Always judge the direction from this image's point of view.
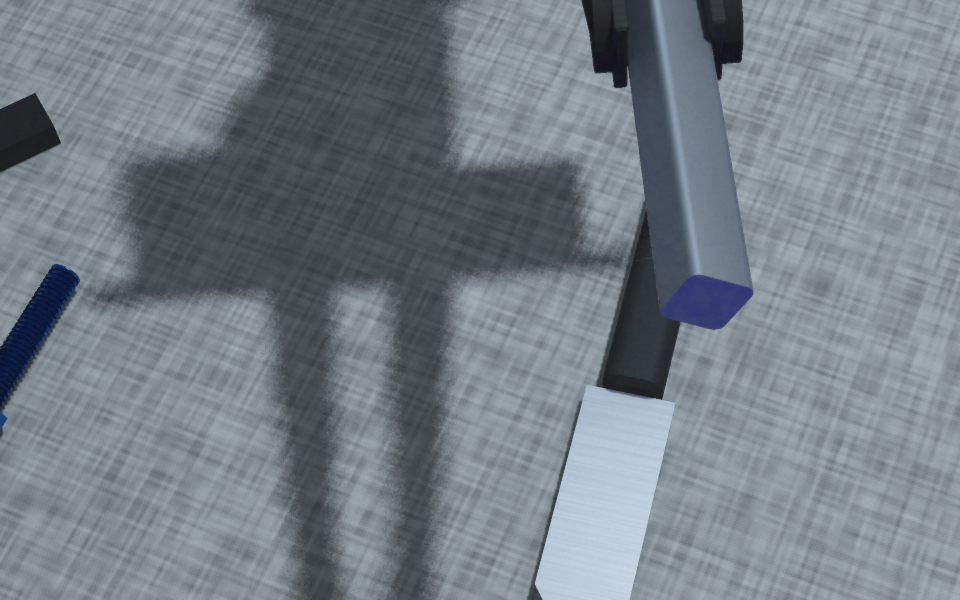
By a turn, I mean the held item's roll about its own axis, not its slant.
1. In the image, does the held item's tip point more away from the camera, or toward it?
toward
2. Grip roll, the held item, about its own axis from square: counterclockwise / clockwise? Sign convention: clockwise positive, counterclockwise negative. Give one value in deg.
+29
